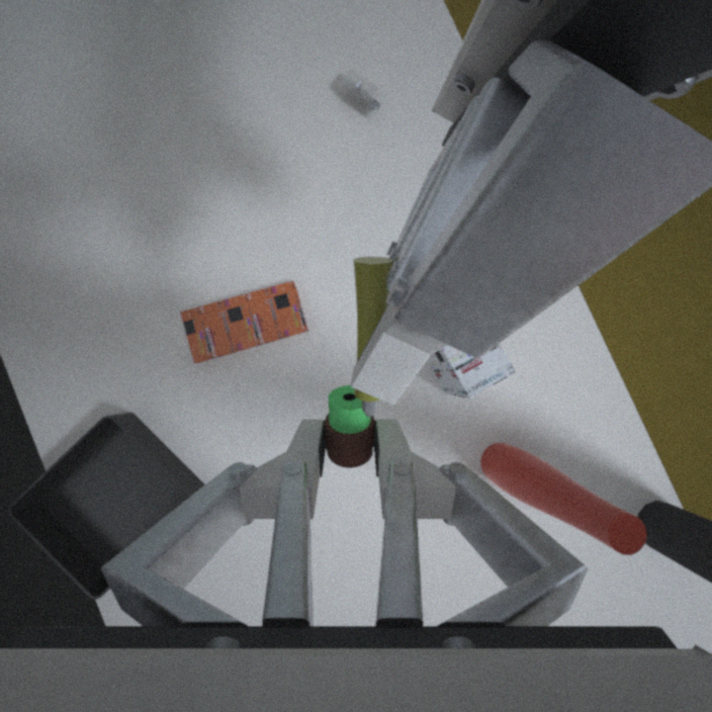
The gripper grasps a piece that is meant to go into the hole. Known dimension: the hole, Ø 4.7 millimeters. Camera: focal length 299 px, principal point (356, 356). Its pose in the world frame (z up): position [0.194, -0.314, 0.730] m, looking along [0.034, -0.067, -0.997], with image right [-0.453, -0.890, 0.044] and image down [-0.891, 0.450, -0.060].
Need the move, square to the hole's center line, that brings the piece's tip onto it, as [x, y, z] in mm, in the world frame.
[7.8, 2.4, -10.0]
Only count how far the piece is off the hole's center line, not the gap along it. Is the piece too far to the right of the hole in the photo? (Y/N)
Y
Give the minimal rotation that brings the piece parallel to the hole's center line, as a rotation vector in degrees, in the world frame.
[1, 1, 0]
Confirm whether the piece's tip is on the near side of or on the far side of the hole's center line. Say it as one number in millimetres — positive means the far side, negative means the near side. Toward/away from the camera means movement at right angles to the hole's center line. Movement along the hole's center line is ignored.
-11.3
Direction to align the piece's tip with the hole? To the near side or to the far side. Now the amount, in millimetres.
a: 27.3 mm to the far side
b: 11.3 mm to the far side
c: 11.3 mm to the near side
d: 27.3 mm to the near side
b
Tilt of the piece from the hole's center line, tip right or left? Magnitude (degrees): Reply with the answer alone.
0°
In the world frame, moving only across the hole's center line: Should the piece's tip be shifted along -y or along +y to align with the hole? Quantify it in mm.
+y, 2.4 mm
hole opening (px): (349, 396)
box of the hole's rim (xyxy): [342, 393, 356, 401]
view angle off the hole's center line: 55°
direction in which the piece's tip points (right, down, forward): [0.00, 0.88, 0.48]
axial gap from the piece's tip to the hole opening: 1.2 mm
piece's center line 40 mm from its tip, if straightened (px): (372, 282)
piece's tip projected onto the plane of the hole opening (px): (368, 418)
